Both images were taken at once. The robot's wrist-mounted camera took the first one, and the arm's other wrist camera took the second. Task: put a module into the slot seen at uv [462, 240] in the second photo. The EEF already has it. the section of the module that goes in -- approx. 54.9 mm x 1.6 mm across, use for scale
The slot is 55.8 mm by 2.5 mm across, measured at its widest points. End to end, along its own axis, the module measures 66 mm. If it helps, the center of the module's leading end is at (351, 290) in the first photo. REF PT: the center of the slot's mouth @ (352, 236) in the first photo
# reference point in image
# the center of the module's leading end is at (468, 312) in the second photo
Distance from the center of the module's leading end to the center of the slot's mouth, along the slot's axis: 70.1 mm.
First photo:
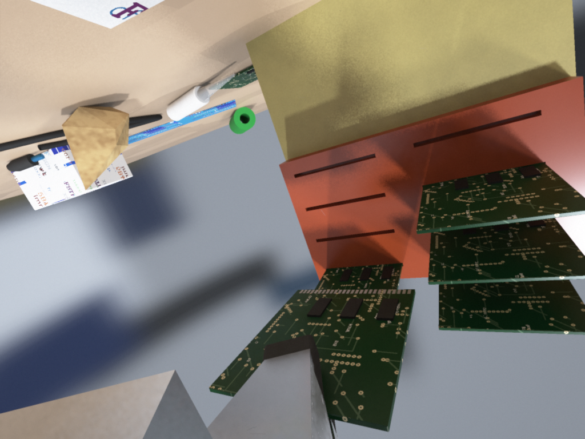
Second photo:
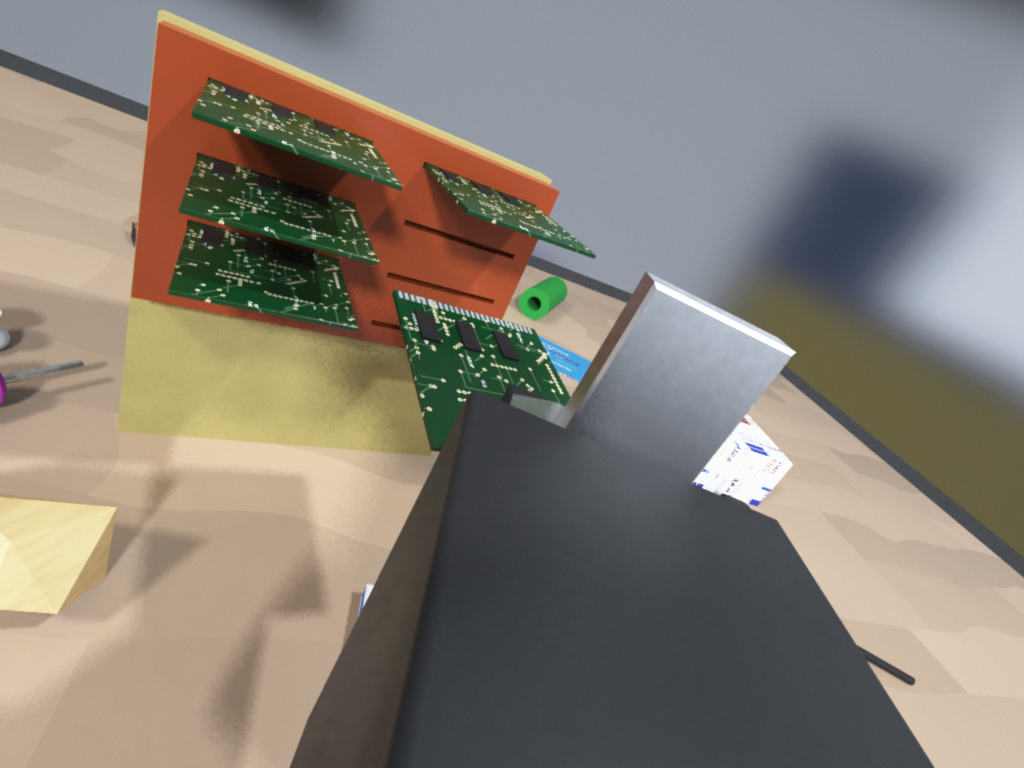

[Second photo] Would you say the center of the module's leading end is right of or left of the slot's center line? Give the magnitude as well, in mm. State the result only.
Left, 18.6 mm
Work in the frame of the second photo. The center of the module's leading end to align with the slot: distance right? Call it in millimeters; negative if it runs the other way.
18.6
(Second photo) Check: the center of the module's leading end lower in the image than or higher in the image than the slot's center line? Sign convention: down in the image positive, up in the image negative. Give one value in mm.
-3.5
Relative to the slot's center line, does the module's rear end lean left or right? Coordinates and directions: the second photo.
Left
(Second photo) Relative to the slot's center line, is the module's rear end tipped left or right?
Left
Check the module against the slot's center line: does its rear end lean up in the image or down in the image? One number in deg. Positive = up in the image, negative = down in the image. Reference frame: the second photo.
-7
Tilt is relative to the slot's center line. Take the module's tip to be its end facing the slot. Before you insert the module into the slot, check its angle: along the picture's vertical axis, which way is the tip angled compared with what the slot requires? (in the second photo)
Up
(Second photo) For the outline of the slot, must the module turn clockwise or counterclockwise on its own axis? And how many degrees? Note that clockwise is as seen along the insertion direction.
Counterclockwise, 2°
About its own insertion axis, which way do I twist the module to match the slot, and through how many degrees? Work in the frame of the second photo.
Counterclockwise, through 2 degrees.
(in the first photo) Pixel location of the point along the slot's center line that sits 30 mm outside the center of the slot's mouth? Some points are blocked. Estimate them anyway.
(340, 258)
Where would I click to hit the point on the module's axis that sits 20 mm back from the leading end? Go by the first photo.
(337, 314)
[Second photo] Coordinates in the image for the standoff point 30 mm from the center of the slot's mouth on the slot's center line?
(483, 266)
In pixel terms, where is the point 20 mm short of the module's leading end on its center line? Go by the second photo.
(483, 349)
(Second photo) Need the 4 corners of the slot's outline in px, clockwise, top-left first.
(405, 219), (514, 254), (512, 259), (403, 224)
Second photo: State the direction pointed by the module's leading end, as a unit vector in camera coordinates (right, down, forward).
[-0.29, -0.68, 0.68]
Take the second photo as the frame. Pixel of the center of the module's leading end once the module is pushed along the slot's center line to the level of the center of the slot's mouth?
(421, 238)
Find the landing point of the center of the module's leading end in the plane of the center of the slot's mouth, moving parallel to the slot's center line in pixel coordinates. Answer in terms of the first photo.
(377, 226)
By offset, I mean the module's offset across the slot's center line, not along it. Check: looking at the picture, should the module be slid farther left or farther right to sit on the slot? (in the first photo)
Farther left
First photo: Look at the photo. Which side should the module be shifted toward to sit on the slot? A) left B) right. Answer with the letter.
A
